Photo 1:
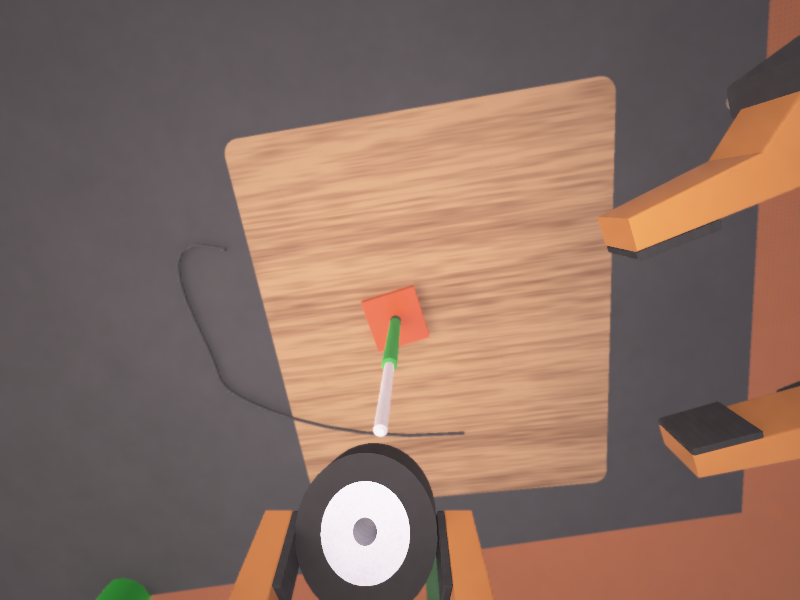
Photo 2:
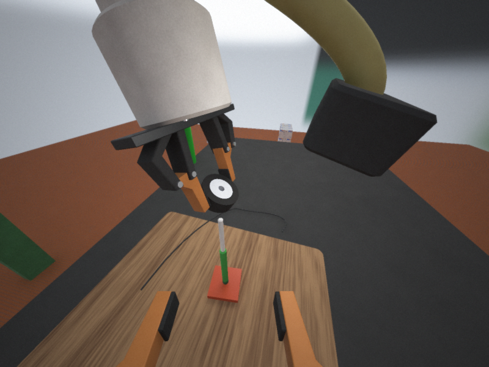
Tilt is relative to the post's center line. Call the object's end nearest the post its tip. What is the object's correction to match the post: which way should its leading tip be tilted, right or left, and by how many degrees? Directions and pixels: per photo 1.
Left, 7 degrees

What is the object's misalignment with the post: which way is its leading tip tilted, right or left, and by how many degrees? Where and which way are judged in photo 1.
Right, 7 degrees

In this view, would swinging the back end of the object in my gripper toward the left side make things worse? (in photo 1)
Yes

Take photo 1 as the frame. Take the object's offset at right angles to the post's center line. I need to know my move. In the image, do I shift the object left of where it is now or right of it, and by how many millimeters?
Left of it, 1.4 mm

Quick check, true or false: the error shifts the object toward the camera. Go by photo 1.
False

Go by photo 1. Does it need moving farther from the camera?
No.

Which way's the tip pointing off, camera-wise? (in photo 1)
Away from the camera.

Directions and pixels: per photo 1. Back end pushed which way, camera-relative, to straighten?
Away from the camera.

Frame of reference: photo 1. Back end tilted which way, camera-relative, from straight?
Toward the camera.
